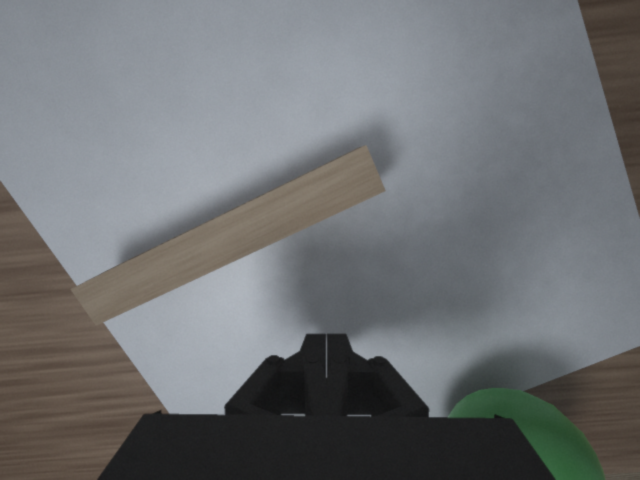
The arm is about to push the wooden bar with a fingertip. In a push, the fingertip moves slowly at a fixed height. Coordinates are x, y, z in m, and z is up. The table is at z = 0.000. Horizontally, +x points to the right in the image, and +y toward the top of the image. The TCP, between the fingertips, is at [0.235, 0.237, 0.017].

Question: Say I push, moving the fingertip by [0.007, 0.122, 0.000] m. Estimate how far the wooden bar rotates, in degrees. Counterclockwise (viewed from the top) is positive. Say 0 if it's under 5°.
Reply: 32
